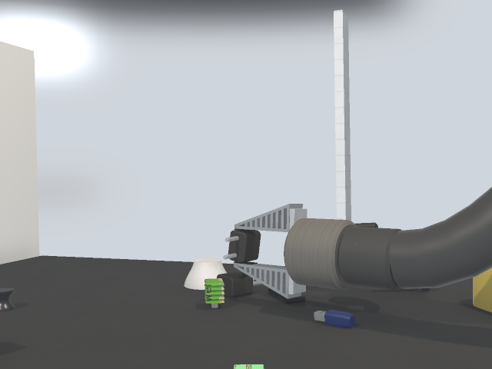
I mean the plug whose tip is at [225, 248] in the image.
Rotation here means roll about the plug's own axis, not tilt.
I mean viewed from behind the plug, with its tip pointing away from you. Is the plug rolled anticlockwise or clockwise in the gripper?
anticlockwise
